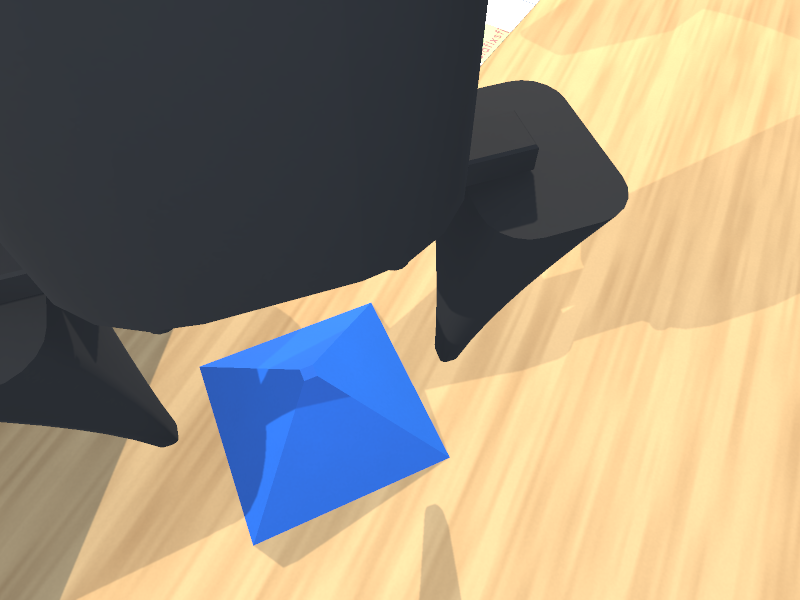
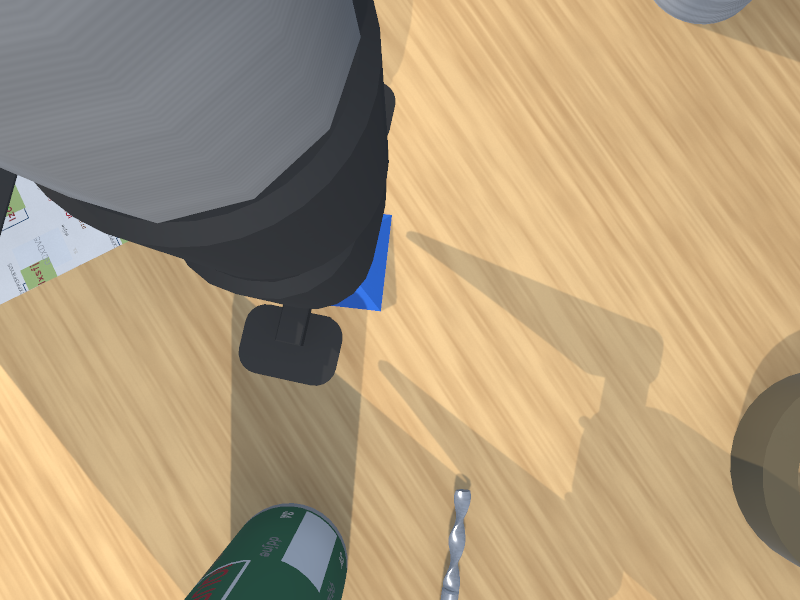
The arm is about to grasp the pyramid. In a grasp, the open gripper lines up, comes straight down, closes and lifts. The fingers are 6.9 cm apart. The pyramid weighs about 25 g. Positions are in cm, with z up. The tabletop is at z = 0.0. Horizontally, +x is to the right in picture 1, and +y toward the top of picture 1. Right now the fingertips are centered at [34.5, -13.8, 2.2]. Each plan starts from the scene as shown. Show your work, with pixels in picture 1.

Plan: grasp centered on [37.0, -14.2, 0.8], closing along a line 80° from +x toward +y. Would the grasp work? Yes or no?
Open fingertips: [382, 559] and [426, 322]
Their height above the table: 0.8 cm
Way in: clear.
The fingers overlap it by 0.3 cm from their tips.
They meet a corner or a slope.
That's too steep for friction to hold.
Answer: No

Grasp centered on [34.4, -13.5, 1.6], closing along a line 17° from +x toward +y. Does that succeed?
Open fingertips: [185, 425] and [434, 357]
Their height above the table: 1.6 cm
Way in: clear.
The fingers overlap it by 0.8 cm from their tips.
They meet a corner or a slope.
That's too steep for friction to hold.
Answer: No.
